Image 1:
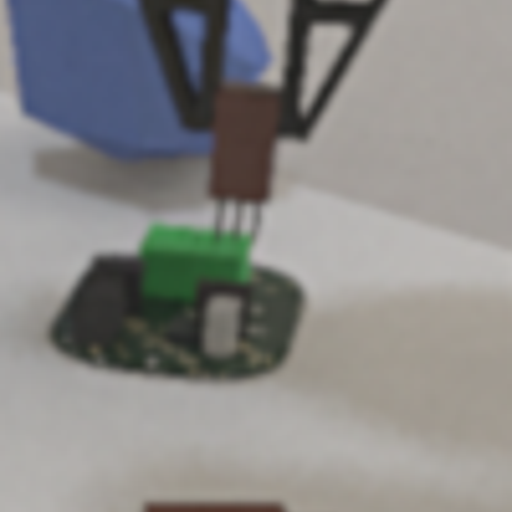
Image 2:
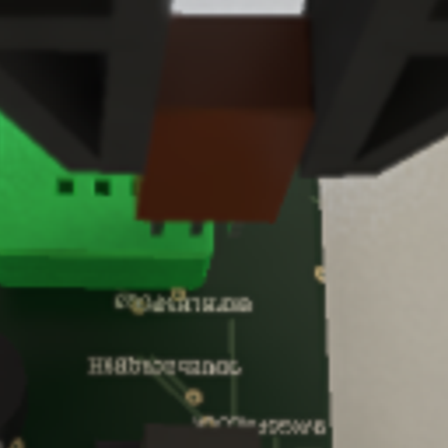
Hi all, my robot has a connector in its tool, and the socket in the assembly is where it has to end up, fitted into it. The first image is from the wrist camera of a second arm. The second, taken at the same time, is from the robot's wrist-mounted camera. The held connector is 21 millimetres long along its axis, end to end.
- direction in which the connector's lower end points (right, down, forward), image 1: [-0.04, 0.90, 0.43]
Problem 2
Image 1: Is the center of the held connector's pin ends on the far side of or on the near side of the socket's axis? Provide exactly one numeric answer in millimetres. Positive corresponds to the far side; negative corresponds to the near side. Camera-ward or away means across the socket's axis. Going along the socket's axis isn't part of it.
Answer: -4.6
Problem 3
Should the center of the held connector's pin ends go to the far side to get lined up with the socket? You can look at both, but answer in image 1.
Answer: yes
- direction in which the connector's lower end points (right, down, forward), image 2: [0.01, 0.35, 0.94]
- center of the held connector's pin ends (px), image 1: [236, 238]
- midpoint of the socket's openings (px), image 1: [196, 239]
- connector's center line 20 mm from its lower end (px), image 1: [250, 96]
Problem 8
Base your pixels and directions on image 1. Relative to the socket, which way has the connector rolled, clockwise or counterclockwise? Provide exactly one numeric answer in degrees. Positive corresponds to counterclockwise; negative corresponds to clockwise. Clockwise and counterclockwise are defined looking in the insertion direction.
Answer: 0
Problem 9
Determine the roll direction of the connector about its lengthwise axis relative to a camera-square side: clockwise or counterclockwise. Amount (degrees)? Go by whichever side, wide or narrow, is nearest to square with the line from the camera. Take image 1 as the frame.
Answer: Hard to tell from this view: probably between 25° clockwise and 32° counterclockwise. I'd look again from closer, or from another side.
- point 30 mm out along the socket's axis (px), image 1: [214, 27]
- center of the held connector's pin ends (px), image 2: [194, 213]
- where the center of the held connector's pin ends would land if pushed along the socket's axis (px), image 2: [191, 224]
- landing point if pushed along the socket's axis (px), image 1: [235, 252]
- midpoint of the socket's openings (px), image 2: [102, 169]
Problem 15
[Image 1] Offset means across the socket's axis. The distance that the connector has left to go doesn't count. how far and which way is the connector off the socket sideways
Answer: 5.6 mm right
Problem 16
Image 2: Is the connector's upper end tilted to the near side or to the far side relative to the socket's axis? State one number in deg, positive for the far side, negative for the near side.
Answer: 0
